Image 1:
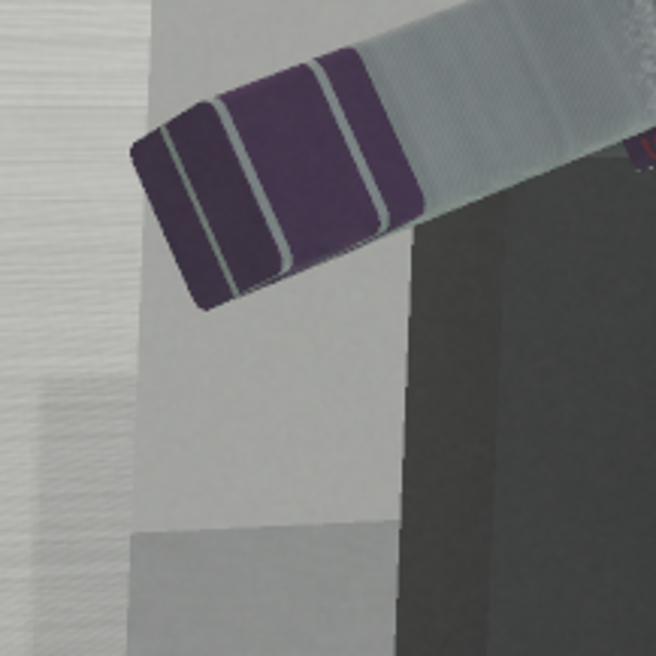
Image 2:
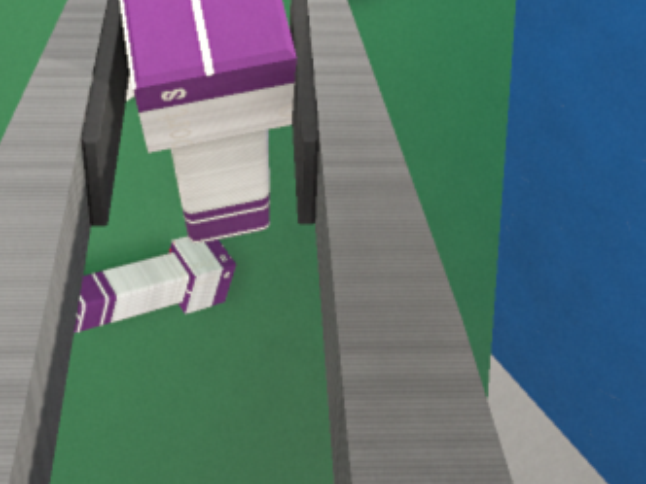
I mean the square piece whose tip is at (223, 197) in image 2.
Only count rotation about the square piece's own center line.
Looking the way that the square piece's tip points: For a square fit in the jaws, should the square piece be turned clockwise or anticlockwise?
Clockwise
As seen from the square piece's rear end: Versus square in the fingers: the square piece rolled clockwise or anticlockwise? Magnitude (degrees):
11° anticlockwise
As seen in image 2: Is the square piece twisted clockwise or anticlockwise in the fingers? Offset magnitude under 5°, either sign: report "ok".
Anticlockwise
